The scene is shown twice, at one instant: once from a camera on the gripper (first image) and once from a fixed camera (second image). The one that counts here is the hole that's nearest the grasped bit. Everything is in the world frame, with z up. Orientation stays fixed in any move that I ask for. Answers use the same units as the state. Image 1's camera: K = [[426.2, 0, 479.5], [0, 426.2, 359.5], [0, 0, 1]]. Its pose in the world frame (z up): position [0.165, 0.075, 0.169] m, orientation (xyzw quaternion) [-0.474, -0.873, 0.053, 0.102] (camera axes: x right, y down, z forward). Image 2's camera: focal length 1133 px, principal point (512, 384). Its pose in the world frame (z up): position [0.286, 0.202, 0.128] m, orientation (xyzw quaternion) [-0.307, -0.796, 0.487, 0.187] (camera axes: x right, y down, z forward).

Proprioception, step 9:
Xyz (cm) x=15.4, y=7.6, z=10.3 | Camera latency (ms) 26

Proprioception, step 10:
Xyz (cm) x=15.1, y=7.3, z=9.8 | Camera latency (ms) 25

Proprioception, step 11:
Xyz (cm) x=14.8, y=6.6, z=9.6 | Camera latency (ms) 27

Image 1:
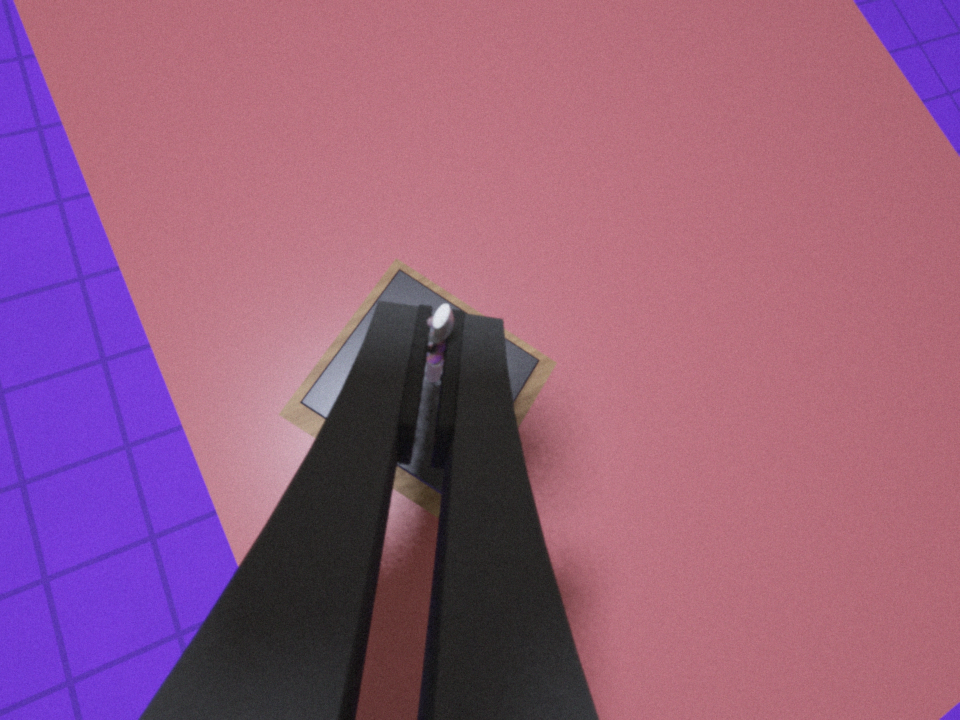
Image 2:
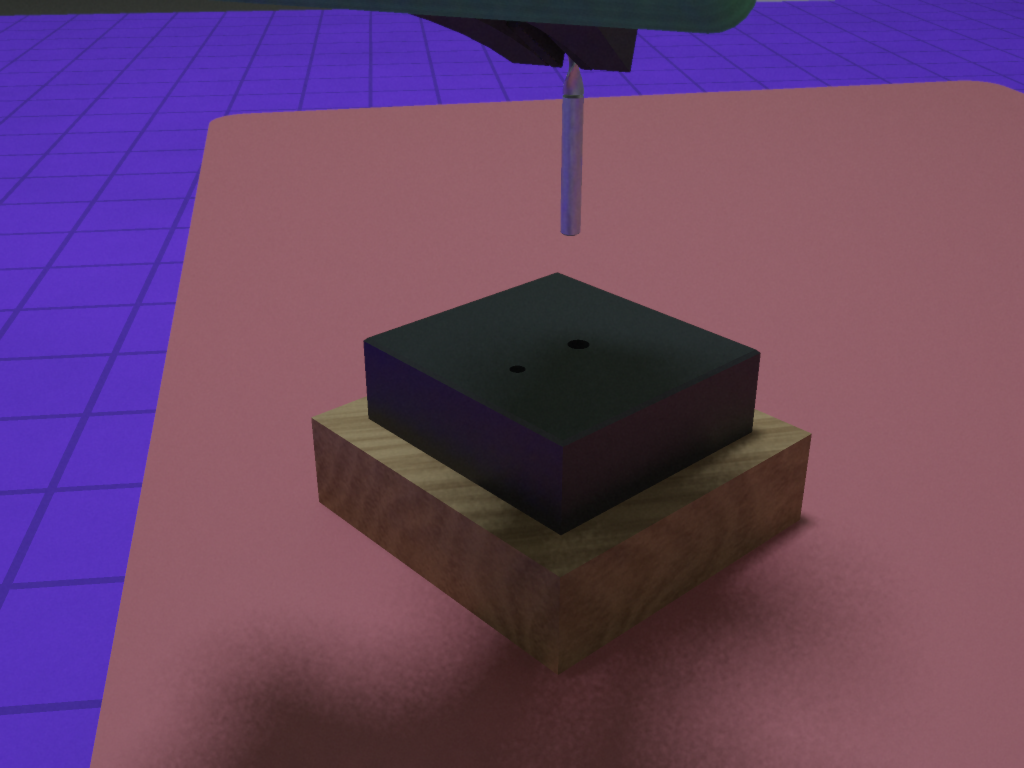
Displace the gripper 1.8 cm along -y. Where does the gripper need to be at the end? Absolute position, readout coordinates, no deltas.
x=14.8, y=4.8, z=9.6

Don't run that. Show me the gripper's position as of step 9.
x=15.4, y=7.6, z=10.3

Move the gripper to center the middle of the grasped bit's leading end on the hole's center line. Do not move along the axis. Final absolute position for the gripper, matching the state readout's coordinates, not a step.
x=14.5, y=6.6, z=9.6
